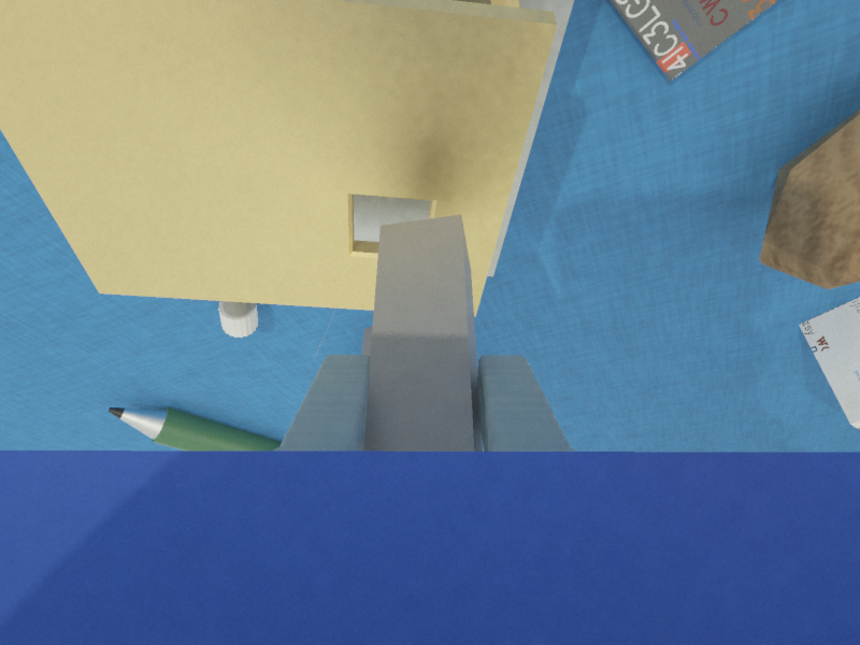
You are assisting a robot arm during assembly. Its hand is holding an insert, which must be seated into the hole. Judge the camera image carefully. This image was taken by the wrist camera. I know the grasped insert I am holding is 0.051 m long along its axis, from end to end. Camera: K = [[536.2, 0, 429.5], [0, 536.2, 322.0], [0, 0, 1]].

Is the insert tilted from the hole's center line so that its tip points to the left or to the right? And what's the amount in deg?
0°
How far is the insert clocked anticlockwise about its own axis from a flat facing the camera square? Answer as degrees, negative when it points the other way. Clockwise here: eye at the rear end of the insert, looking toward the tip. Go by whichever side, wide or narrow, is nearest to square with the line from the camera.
10
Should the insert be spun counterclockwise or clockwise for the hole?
Clockwise
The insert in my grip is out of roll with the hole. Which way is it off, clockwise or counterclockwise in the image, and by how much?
Counterclockwise, by 16°.
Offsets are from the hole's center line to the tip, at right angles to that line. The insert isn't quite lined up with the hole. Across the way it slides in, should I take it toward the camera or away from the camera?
away
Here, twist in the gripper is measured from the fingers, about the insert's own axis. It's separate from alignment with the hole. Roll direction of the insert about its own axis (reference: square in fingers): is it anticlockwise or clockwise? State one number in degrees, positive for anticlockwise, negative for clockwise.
11
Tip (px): [427, 248]
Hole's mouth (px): [390, 229]
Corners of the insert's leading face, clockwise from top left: [380, 225], [461, 214], [471, 270], [398, 278]
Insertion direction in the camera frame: [0.00, -0.80, 0.60]
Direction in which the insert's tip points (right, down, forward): [0.00, -0.80, 0.60]
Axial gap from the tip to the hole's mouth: 10.8 mm
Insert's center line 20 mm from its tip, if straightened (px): [427, 327]
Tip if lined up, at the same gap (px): [388, 265]
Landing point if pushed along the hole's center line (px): [427, 213]
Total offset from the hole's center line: 9.6 mm
